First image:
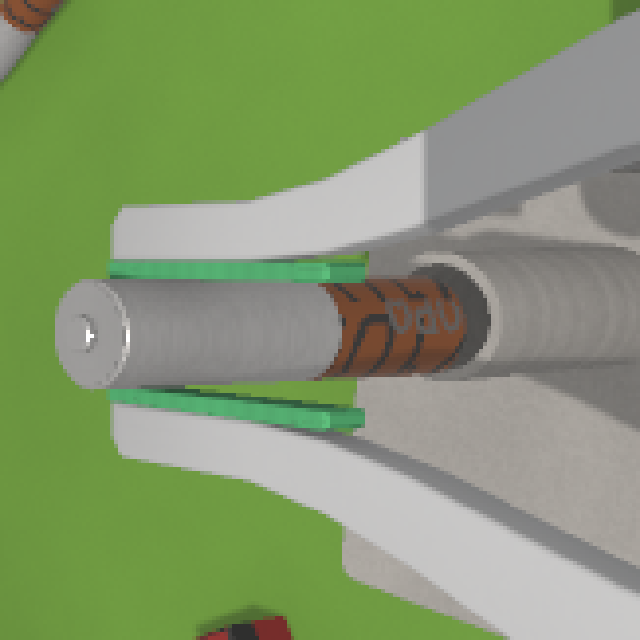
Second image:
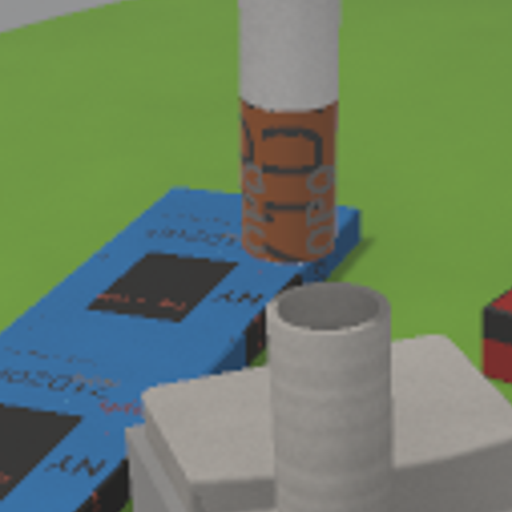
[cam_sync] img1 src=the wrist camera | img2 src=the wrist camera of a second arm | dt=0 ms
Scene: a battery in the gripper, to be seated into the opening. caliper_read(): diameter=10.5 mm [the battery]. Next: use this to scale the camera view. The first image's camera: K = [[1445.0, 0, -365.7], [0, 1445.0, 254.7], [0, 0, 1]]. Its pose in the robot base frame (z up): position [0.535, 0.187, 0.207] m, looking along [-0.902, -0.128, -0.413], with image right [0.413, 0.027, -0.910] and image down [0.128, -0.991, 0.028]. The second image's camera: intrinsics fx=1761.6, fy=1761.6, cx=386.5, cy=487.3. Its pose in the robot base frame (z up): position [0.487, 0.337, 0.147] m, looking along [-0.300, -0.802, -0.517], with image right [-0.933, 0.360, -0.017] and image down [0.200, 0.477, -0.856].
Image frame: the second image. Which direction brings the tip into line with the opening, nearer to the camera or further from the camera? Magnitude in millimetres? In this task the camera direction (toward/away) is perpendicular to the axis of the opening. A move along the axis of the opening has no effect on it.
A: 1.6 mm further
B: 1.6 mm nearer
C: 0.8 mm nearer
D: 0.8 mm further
A
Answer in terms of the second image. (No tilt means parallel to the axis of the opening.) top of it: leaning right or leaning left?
right
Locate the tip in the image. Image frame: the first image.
(423, 325)
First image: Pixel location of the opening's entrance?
(439, 316)
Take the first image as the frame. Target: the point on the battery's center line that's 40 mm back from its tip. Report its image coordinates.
(120, 333)
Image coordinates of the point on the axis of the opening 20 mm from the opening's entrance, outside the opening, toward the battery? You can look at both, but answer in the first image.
(310, 325)
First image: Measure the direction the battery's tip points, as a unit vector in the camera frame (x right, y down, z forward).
[0.93, 0.00, 0.38]
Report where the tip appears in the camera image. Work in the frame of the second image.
(288, 246)
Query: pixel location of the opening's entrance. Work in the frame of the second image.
(328, 307)
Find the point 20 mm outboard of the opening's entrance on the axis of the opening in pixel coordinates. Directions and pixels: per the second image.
(321, 141)
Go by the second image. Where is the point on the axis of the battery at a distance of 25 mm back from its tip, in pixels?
(289, 25)
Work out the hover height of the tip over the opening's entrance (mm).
8.5 mm
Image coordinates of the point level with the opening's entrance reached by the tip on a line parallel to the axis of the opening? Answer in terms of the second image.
(291, 315)
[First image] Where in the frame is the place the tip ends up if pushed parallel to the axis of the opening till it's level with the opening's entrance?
(477, 321)
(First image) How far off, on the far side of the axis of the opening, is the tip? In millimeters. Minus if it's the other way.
-4.4
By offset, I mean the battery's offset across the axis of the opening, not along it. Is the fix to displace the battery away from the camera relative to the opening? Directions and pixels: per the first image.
Yes
